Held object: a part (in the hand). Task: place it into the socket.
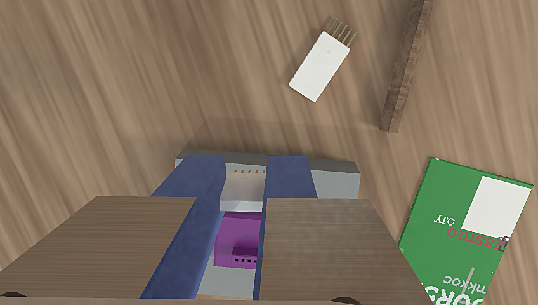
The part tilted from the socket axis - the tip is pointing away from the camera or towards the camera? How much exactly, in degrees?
0 degrees

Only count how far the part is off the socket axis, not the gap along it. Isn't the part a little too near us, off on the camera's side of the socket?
Yes

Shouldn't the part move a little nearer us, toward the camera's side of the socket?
No

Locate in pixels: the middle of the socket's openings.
x=249, y=261

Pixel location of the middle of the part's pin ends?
x=249, y=171

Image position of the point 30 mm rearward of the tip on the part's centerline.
x=243, y=201

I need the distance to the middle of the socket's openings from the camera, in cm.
19.9 cm

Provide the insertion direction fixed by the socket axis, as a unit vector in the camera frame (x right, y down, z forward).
[0.02, -0.26, 0.96]

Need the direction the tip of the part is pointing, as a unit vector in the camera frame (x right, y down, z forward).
[0.02, -0.26, 0.96]

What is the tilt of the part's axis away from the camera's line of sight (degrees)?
18 degrees

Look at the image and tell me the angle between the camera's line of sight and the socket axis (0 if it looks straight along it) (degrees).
28 degrees

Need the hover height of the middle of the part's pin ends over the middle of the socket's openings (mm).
11.0 mm
